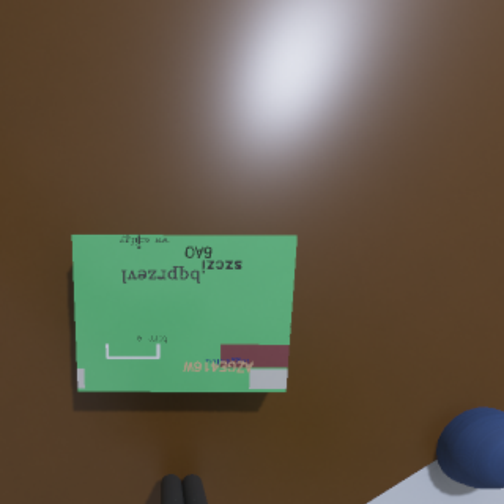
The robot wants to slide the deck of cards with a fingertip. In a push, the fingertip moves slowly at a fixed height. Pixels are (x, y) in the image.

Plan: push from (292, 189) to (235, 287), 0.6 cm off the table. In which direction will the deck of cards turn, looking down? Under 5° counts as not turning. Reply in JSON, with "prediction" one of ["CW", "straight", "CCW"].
{"prediction": "CW"}
